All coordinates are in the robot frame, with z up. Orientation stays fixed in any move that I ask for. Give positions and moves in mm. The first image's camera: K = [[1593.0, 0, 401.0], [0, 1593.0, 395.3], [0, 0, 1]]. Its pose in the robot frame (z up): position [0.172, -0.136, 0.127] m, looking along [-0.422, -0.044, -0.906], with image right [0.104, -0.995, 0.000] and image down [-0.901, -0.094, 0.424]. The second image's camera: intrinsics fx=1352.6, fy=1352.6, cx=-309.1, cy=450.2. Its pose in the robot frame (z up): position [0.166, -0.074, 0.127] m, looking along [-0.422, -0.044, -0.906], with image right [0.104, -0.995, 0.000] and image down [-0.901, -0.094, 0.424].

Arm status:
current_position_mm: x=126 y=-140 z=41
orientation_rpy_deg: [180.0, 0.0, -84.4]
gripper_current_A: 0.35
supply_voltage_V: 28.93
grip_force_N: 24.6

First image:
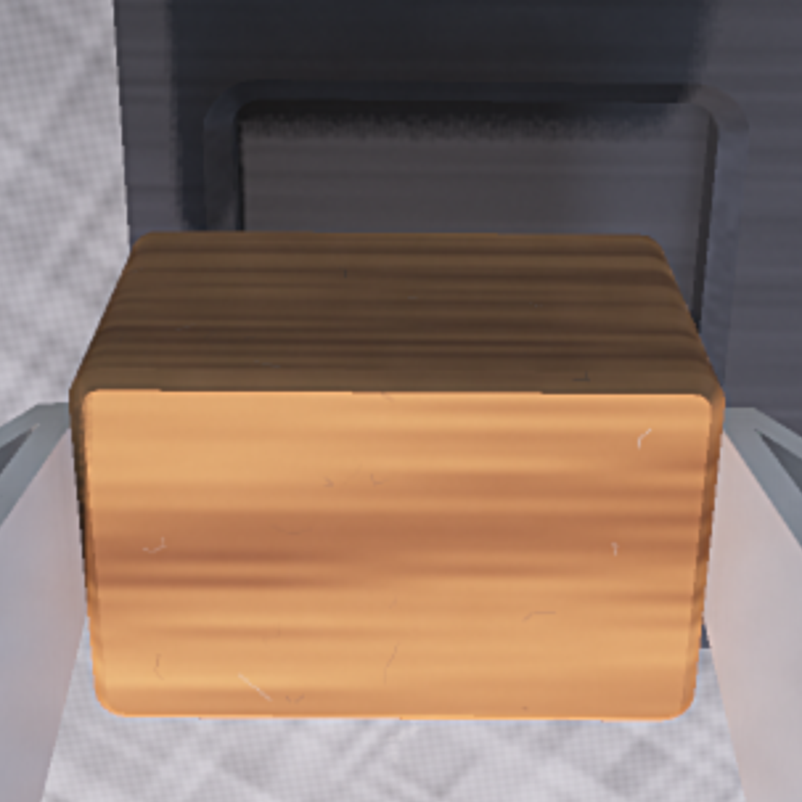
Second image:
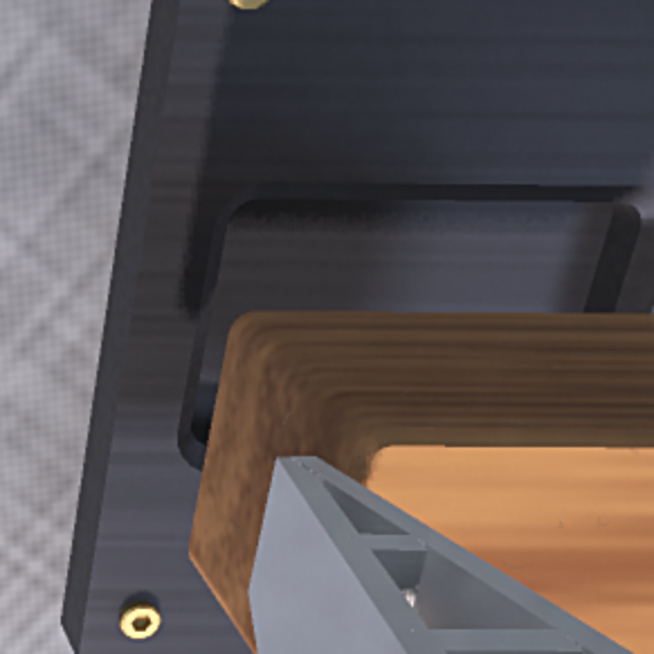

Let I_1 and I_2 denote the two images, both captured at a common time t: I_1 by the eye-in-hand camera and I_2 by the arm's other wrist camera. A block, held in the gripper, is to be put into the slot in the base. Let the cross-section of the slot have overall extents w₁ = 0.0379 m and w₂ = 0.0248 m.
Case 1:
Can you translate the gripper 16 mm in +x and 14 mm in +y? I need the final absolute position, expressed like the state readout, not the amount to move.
x=142 y=-126 z=41
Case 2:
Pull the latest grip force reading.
24.6 N
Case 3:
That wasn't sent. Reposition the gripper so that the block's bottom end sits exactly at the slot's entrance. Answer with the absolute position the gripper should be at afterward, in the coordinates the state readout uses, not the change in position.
x=131 y=-145 z=27
